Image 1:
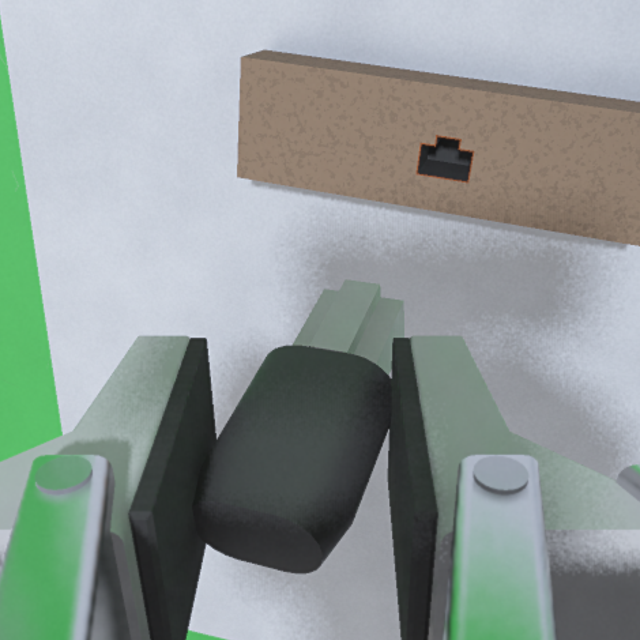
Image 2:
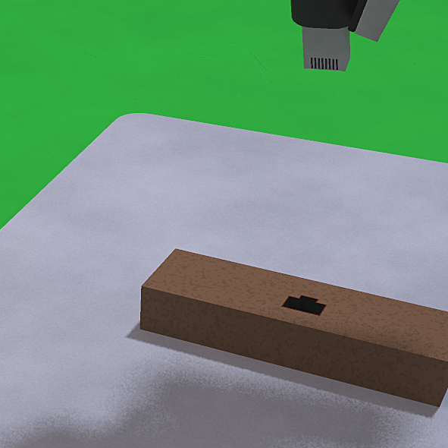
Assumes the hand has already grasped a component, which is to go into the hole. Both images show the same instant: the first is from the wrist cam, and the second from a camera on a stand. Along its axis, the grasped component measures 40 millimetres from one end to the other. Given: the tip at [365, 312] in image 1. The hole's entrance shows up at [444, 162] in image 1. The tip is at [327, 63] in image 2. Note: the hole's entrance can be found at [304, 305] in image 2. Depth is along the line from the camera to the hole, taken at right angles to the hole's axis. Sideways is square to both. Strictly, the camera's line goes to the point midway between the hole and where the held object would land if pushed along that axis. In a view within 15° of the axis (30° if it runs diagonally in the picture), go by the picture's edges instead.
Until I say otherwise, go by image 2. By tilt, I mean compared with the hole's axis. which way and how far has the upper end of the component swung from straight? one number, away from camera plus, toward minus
-14°

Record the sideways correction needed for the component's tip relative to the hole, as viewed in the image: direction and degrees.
Left, 7°

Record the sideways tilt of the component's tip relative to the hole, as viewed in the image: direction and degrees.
Right, 7°

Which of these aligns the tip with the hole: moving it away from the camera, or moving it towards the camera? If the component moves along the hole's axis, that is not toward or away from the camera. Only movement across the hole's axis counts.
away

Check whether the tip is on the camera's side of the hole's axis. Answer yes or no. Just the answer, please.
yes

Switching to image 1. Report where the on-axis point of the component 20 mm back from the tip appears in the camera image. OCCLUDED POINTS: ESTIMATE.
[317, 409]

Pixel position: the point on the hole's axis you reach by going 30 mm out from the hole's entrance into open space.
[423, 197]

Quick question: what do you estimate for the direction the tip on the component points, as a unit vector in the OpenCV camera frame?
[0.32, -0.64, 0.70]

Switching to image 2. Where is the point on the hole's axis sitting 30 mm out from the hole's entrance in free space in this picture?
[313, 219]

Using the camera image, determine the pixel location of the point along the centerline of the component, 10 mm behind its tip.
[326, 33]

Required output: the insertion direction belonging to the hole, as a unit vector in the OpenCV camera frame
[-0.01, 0.87, 0.49]

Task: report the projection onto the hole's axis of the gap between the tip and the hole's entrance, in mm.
80.0

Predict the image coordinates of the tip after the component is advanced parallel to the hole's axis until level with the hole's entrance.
[301, 310]

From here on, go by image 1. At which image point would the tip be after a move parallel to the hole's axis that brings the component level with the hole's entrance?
[443, 175]

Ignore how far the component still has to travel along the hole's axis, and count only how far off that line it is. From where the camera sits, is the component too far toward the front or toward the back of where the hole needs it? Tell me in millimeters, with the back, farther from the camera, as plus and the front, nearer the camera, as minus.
+2.7 mm

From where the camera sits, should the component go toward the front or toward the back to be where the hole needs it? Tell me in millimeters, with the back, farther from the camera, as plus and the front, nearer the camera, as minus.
-2.7 mm
